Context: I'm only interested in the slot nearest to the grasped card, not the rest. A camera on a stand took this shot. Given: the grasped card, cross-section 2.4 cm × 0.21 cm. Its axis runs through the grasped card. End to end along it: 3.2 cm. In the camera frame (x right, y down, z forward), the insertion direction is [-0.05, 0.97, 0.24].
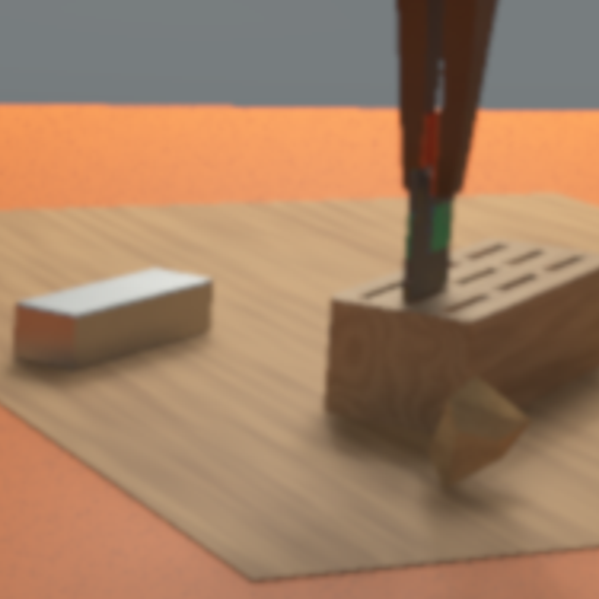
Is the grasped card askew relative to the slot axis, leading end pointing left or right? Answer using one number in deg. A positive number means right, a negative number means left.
0
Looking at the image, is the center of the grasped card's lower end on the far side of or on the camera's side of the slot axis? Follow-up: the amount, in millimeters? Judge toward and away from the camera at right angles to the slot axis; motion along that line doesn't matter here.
Hard to tell from this view: somewhere between 5.0 mm to the camera's side and 11.0 mm to the far side. I'd look again from closer, or from another side.
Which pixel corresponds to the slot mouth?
(424, 296)
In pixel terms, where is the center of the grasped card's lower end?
(424, 293)
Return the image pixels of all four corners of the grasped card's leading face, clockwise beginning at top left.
(400, 300), (440, 285), (448, 286), (408, 301)
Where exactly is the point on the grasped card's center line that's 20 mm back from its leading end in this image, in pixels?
(430, 214)
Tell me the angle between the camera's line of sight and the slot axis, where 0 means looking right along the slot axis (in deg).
78 degrees
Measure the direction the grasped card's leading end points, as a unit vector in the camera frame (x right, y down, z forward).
[-0.05, 0.97, 0.24]
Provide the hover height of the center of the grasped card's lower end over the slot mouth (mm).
0.8 mm
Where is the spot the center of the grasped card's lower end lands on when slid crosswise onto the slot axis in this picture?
(424, 293)
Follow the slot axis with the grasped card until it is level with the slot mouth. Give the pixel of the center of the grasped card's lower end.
(424, 296)
